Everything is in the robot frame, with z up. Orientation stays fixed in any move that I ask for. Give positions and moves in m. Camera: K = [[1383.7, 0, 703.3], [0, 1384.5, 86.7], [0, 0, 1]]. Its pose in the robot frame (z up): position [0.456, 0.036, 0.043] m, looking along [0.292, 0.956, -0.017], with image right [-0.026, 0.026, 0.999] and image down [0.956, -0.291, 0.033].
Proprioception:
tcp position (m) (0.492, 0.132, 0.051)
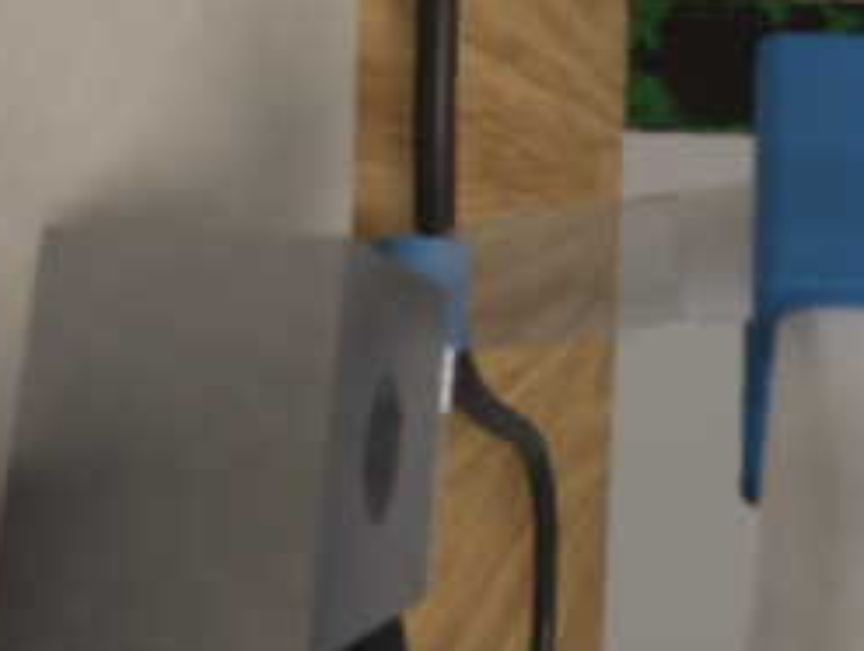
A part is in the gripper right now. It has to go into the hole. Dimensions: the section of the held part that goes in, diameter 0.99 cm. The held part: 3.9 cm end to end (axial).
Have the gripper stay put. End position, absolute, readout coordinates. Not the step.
(0.492, 0.132, 0.051)
